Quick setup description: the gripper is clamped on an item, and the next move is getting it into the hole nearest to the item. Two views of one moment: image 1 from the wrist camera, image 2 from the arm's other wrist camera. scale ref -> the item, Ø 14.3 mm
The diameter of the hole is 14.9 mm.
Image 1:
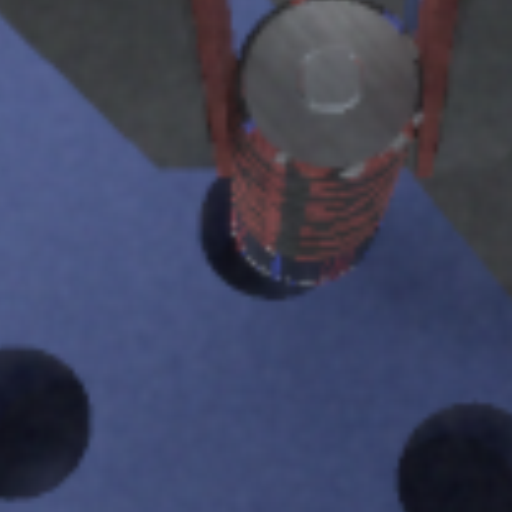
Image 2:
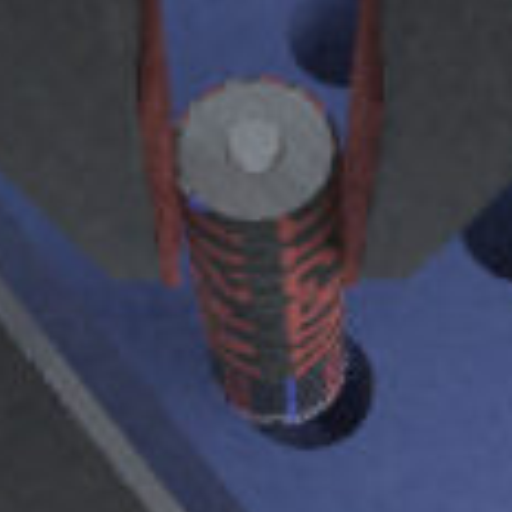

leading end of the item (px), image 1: (304, 212)
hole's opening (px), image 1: (273, 225)
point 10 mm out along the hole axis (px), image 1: (271, 205)
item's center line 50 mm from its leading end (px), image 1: (330, 82)
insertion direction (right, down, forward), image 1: [0.00, 0.25, 0.97]
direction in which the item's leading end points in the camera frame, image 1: [-0.05, 0.25, 0.97]
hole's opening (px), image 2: (306, 384)
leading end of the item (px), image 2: (278, 363)
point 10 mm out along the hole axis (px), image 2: (309, 351)
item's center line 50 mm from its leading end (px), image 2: (255, 149)
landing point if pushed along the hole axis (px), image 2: (277, 384)
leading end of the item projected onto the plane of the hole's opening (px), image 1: (305, 225)
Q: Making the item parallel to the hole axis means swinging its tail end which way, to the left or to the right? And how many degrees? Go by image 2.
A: right, 3°
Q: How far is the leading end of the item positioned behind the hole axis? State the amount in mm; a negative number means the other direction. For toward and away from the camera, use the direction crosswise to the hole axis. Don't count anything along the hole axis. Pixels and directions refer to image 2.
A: 0
